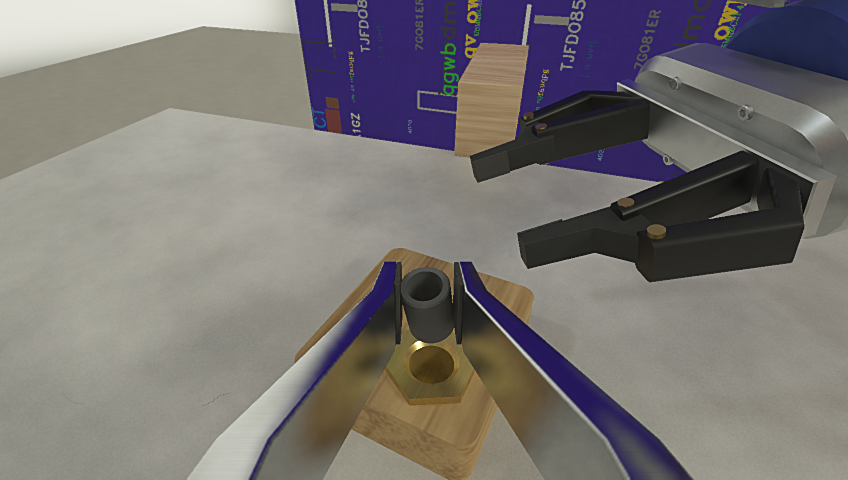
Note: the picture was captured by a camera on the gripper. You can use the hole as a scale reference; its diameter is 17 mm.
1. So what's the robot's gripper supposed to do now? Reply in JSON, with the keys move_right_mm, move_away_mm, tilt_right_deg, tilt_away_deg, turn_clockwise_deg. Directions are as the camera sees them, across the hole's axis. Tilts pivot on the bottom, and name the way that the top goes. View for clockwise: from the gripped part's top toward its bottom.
{"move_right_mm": 0.3, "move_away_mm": -4.6, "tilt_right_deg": 7, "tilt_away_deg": 10, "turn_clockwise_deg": 0}

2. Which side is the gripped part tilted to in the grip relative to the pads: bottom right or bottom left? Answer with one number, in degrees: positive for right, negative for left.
+7

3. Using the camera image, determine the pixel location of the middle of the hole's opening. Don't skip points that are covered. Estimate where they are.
(431, 360)

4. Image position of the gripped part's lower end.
(431, 322)

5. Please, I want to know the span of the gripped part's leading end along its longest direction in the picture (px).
46

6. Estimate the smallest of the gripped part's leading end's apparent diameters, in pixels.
40

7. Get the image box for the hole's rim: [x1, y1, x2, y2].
[408, 342, 454, 380]

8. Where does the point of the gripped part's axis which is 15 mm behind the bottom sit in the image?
(426, 298)

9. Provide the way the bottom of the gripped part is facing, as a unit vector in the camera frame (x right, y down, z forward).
[0.13, 0.68, 0.72]

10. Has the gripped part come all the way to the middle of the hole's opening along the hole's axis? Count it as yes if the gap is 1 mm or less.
No

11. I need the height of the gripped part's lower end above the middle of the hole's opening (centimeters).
1.55

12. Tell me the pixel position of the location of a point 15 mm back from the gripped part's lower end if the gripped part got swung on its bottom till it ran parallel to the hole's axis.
(432, 291)

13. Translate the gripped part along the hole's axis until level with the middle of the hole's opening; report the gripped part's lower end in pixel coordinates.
(431, 350)
